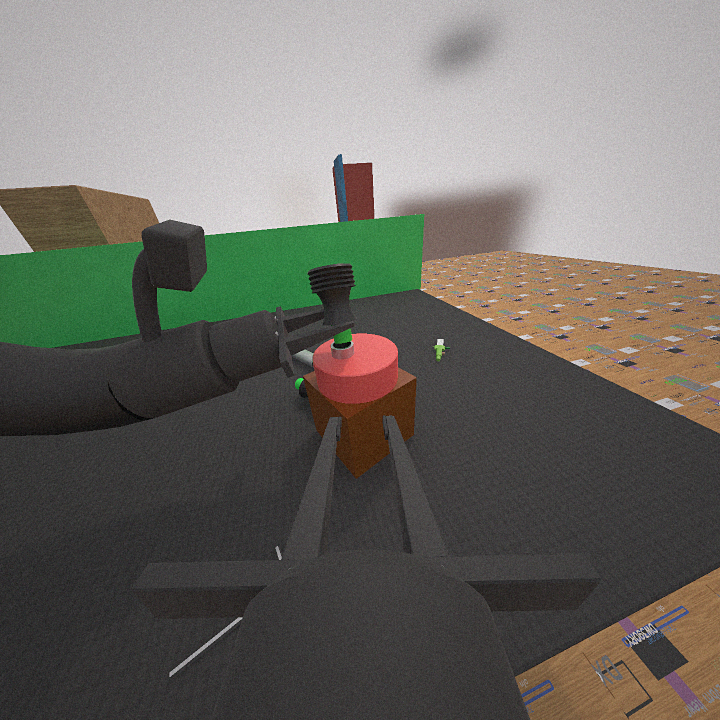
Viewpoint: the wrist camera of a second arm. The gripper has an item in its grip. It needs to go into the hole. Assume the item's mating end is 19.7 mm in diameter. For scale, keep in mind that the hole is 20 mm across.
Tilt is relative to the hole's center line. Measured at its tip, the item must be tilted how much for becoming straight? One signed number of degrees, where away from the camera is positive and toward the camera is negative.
+16°

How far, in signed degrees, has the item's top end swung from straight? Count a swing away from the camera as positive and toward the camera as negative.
+16°

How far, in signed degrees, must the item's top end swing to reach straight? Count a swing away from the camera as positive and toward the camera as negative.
-16°

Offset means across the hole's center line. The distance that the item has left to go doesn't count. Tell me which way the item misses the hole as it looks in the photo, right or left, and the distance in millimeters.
Right, 2.2 millimeters

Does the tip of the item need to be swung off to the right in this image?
No.

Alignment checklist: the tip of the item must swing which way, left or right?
left

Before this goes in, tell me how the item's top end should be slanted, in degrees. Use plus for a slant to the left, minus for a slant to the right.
-3°
